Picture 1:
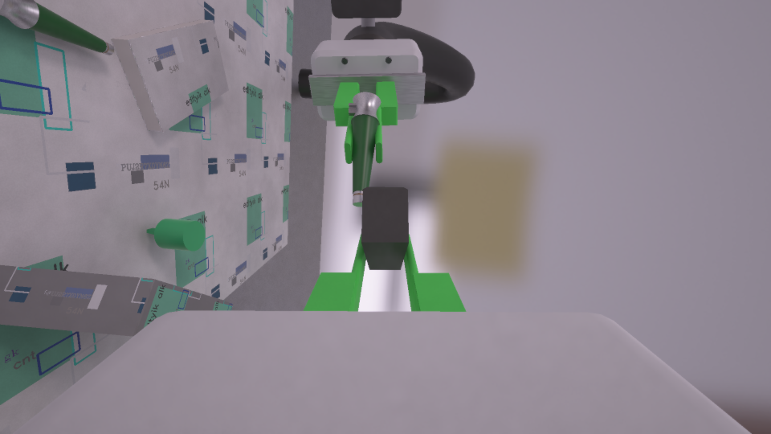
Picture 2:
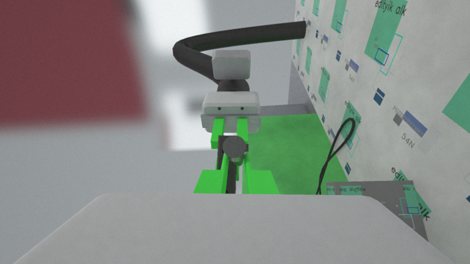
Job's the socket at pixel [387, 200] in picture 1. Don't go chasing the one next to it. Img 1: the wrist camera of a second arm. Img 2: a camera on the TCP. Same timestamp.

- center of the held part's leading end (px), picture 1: [359, 204]
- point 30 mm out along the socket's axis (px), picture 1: [387, 146]
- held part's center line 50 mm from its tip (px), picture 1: [365, 123]
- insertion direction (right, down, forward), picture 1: [0.00, 0.95, -0.31]
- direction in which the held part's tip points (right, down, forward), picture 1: [-0.04, 0.95, -0.31]
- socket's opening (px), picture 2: [225, 150]
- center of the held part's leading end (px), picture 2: [239, 162]
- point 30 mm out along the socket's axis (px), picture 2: [223, 143]
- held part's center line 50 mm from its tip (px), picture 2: [235, 151]
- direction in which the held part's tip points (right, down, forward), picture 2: [0.07, 0.33, 0.94]
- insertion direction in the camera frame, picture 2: [0.03, 0.33, 0.94]
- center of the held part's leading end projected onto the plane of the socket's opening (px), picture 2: [239, 163]
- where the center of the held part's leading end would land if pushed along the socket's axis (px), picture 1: [359, 209]
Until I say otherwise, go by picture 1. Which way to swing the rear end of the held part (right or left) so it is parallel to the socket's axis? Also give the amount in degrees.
left, 2°
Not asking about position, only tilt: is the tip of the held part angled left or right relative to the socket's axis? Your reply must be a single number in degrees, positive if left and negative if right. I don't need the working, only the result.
2
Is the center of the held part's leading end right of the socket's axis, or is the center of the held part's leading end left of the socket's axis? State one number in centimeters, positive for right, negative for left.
-1.4
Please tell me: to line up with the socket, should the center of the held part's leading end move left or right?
right
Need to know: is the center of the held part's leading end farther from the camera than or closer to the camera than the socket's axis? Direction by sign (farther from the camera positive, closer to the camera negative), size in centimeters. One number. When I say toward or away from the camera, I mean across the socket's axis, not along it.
1.4
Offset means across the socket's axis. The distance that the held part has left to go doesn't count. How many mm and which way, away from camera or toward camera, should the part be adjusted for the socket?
14 mm toward the camera.
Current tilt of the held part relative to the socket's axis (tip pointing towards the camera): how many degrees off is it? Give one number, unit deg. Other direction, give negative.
0
